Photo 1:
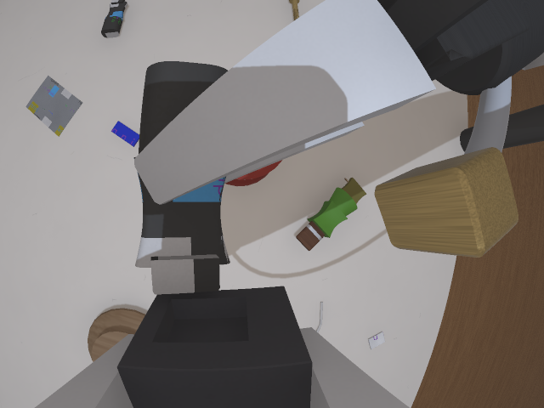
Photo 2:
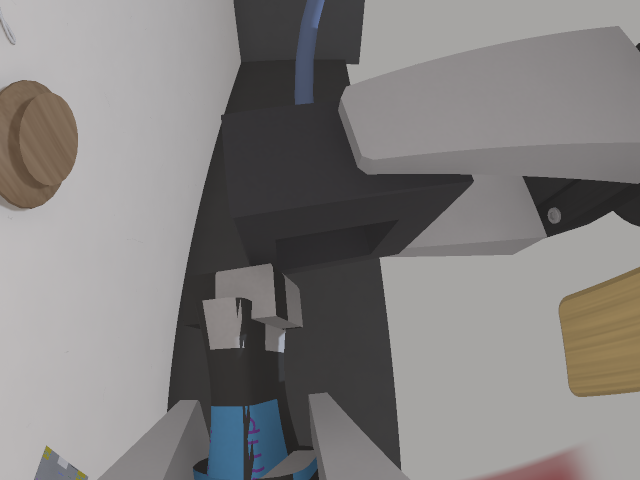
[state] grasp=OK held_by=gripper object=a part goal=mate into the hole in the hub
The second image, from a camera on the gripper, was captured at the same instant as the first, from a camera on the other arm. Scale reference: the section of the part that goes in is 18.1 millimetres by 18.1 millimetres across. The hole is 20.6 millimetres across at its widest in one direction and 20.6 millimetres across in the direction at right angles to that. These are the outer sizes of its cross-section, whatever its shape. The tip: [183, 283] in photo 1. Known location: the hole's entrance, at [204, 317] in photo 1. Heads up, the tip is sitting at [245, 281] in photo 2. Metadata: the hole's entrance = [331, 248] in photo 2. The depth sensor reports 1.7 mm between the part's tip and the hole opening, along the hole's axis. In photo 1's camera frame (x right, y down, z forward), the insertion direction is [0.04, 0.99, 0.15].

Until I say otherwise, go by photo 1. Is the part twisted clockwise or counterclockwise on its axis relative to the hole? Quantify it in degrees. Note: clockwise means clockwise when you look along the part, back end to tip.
counterclockwise, 16°
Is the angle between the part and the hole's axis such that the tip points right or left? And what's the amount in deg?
left, 5°
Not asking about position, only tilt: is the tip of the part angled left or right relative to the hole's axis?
left
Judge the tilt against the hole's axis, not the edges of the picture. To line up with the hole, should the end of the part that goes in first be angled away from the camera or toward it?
away
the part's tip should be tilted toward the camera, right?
no
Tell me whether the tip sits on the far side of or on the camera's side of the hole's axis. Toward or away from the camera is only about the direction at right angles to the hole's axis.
far side
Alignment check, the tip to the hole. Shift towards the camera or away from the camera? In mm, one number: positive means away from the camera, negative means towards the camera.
-18.7
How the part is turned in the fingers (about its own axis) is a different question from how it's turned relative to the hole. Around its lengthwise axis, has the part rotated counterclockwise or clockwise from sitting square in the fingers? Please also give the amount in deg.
counterclockwise, 16°
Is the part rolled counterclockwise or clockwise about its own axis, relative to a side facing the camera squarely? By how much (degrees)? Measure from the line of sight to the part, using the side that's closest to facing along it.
counterclockwise, 5°
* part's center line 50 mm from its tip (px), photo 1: [185, 111]
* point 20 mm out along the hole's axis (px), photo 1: [193, 237]
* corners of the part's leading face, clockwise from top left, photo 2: [187, 276], [271, 263], [296, 285], [226, 295]
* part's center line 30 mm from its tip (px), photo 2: [256, 431]
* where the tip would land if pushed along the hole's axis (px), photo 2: [244, 273]
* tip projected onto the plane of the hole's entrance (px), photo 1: [184, 288]
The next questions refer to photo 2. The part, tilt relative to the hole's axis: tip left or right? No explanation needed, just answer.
right
